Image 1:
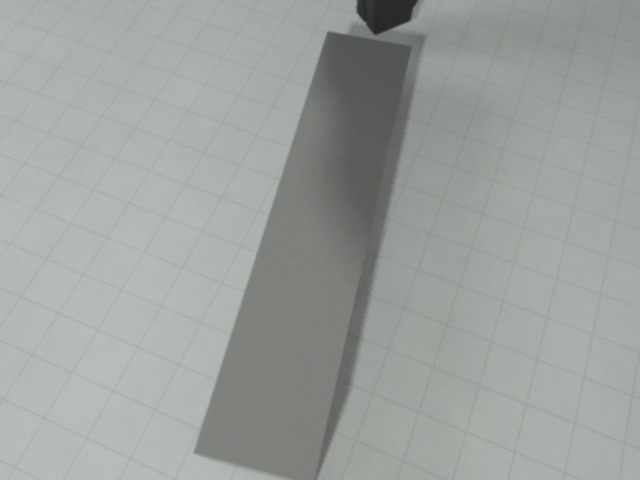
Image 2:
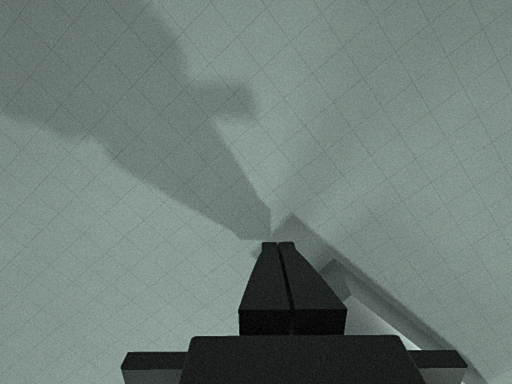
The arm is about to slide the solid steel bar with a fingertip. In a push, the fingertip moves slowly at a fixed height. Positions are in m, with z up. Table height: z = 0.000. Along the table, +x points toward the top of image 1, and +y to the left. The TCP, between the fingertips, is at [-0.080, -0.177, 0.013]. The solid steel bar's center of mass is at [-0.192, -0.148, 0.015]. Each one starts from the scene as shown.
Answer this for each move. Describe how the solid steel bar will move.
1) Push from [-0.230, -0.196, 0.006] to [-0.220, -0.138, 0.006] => It slides, and turns clockwise by about 25° (seen from above).
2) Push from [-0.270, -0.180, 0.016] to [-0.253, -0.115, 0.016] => It slides, and turns clockwise by about 25° (seen from above).
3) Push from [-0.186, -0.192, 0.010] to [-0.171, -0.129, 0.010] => It slides, and turns counterclockwise by about 40° (seen from above).
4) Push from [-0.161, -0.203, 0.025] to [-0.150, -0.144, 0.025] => It slides, and turns counterclockwise by about 30° (seen from above).
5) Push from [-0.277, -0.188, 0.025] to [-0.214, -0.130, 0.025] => It slides, and turns clockwise by about 30° (seen from above).
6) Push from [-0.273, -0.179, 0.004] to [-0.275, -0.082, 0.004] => It slides, and turns clockwise by about 30° (seen from above).
